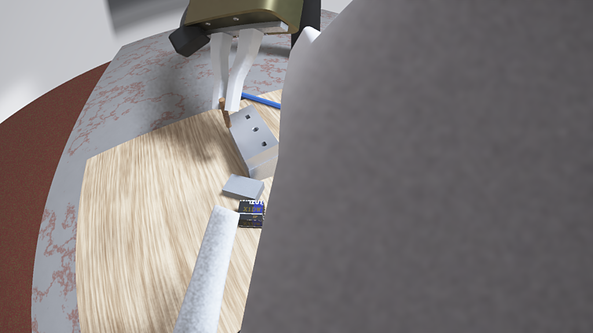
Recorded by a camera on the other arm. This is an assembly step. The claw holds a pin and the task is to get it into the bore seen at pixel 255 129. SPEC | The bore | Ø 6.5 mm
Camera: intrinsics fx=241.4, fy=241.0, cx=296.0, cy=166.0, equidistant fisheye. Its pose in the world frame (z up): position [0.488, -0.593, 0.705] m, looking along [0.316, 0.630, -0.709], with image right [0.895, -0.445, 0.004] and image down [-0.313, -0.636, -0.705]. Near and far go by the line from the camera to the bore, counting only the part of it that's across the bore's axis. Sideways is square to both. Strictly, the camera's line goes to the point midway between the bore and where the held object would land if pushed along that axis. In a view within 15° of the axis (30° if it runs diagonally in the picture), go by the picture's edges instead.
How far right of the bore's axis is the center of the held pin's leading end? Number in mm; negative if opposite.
-22.4
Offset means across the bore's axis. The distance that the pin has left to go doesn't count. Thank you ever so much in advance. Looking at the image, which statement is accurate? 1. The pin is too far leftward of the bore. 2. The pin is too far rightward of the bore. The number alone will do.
1
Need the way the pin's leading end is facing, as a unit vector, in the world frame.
[0.08, 0.19, -0.98]
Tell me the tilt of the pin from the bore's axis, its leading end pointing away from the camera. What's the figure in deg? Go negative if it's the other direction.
11
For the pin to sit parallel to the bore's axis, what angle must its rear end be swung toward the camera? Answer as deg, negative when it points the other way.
-11
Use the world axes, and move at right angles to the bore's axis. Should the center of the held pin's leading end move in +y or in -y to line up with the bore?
-y
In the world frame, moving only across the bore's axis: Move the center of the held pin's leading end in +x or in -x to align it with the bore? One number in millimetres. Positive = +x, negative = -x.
21.6
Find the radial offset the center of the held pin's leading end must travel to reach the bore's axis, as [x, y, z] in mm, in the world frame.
[21.6, -7.2, 4.8]
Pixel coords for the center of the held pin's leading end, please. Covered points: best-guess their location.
(229,125)
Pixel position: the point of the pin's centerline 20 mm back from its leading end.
(224,111)
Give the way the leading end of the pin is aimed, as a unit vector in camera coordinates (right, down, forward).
[-0.02, 0.54, 0.84]
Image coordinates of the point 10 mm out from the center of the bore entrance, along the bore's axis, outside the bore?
(252,121)
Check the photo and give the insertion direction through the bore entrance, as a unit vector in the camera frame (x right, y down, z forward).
[0.19, 0.62, 0.76]
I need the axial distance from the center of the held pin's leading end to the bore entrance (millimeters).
13.3
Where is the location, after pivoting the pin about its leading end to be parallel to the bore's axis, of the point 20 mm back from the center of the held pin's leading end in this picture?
(221,110)
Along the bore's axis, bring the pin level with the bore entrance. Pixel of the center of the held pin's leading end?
(233,135)
